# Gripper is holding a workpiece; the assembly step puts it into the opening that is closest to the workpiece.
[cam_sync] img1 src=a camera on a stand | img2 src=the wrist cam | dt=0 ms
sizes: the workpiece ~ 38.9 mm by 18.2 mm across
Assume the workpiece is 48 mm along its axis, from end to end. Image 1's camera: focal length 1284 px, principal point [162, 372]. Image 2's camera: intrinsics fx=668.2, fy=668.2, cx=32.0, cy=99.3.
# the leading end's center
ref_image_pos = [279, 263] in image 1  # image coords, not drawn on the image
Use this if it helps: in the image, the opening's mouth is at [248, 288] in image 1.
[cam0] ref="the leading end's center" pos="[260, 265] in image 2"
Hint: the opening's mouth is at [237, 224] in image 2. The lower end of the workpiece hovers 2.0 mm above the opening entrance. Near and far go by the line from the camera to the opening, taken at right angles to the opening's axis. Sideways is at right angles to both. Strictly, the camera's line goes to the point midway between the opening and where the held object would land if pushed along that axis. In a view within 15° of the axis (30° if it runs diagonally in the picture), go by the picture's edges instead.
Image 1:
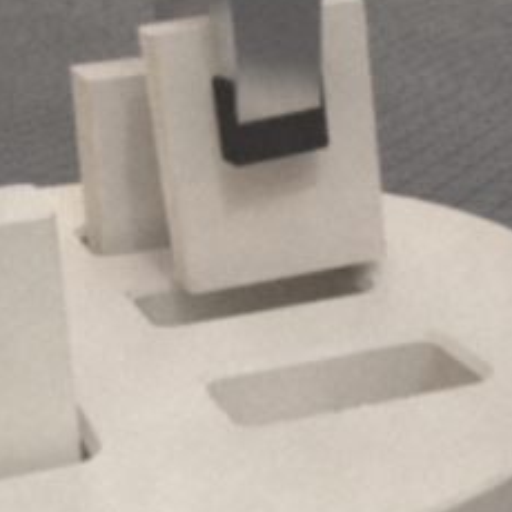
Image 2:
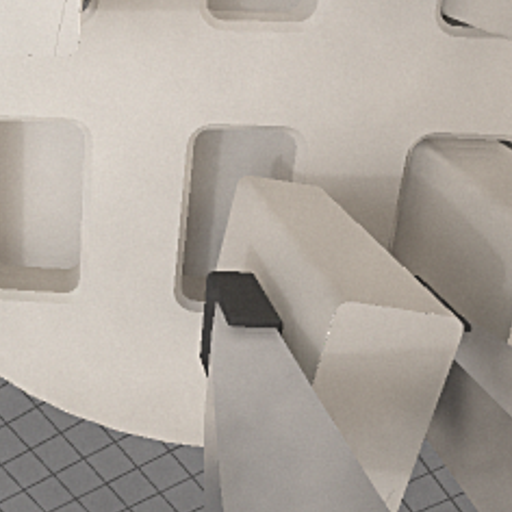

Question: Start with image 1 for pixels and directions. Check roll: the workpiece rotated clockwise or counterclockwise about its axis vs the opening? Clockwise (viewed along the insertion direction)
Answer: Clockwise
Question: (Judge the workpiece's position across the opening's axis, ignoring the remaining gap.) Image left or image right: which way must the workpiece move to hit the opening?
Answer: Image left
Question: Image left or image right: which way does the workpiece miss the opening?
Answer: Image right
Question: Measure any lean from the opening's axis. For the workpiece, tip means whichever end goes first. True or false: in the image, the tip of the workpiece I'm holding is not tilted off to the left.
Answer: True
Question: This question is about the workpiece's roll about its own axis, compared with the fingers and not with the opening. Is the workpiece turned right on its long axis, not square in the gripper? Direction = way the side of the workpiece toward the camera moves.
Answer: No
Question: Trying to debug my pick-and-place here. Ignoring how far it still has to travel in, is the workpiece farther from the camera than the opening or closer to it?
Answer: Farther
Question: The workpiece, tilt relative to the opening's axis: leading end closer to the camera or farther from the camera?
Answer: Closer
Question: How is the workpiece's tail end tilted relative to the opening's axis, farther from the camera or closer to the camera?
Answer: Farther
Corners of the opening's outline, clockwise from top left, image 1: [128, 289], [327, 255], [372, 288], [159, 326]
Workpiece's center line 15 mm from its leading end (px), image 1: [269, 188]
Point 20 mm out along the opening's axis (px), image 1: [243, 186]
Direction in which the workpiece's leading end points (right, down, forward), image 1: [0.15, 0.92, 0.36]
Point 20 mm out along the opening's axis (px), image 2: [259, 277]
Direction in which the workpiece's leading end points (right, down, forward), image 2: [0.02, -0.25, 0.97]
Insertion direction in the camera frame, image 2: [0.09, -0.31, 0.95]
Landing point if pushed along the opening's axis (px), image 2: [258, 260]
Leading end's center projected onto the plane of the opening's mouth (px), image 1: [279, 273]
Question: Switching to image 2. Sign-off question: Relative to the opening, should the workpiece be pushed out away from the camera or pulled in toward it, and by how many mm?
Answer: In toward the camera, 10 mm
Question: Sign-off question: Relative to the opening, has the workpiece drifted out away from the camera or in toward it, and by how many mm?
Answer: Out away from the camera, 10 mm
